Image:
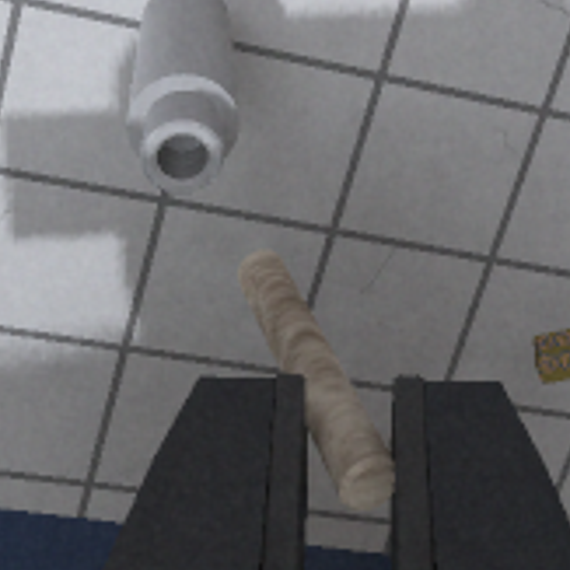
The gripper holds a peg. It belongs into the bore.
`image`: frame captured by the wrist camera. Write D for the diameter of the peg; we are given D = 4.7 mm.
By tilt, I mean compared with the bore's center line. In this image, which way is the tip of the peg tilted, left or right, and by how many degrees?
Left, 13 degrees
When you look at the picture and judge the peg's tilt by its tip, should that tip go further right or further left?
The tip should go further right.
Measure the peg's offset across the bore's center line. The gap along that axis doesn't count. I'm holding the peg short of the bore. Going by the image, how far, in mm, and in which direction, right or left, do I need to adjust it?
7.5 mm, left
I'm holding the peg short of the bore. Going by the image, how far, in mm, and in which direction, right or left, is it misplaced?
7.5 mm, right
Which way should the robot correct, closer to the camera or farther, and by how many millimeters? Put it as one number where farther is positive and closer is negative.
-5.7 mm
